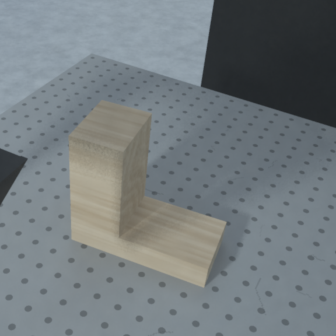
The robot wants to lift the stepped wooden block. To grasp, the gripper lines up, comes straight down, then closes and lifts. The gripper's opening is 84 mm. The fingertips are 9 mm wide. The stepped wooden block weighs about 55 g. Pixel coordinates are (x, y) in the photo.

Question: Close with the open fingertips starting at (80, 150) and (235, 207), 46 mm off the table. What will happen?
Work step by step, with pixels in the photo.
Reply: Way in: clear.
The fingers overlap it by 23 mm from their tips.
Width at the pads: 27 mm
Once gripped, the pads press on it head-on.
Weight: about 55 g
Center of mass: (126, 194), 10 mm horizontally from the middle of where it's gripped
The pads can hold that.
Answer: It's held firmly, and lifts cleanly.
